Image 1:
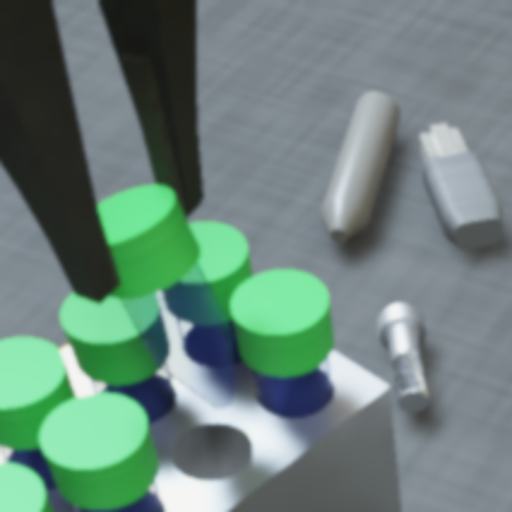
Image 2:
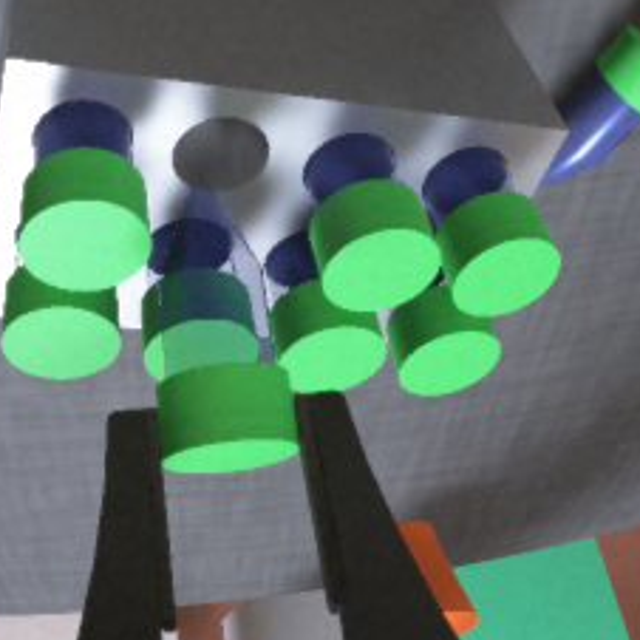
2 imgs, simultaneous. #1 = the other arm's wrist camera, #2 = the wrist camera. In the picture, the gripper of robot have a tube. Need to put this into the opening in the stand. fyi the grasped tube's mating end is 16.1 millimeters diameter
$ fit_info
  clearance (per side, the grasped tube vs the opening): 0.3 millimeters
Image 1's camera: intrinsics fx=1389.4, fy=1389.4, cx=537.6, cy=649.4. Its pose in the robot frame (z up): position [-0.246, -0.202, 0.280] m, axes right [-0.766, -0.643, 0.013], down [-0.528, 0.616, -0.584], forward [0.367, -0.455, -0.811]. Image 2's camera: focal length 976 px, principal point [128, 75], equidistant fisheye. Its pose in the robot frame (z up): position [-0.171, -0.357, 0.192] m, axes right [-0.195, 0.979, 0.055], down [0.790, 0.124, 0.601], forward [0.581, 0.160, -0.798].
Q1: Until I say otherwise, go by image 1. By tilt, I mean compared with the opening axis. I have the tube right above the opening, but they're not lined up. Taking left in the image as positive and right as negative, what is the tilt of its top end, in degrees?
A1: 13°
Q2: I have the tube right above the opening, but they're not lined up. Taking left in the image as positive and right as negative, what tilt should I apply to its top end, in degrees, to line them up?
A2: -13°
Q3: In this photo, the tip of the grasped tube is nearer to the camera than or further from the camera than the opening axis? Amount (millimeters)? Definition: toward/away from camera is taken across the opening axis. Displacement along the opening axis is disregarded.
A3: further, 2.2 mm
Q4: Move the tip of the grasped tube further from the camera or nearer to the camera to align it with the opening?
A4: nearer
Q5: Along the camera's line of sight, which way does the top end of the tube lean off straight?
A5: Away from the camera
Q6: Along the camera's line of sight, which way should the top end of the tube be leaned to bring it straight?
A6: Toward the camera
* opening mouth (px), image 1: [212, 451]
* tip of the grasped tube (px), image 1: [224, 403]
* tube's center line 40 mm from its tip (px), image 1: [131, 228]
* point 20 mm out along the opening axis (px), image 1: [194, 379]
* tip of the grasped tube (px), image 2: [199, 192]
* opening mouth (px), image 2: [220, 155]
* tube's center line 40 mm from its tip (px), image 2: [228, 438]
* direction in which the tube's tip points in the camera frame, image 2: [-0.07, -0.81, 0.58]
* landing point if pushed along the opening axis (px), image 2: [193, 149]
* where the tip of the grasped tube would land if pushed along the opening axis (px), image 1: [232, 439]
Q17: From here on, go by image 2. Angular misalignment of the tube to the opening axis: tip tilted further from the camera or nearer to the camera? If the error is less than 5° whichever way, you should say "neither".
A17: nearer
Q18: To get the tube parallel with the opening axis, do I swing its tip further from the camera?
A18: yes
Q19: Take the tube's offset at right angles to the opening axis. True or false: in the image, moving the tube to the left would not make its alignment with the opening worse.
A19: False
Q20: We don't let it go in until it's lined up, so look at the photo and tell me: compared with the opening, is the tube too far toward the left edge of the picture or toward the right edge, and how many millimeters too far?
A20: Toward the left edge, 4.3 mm
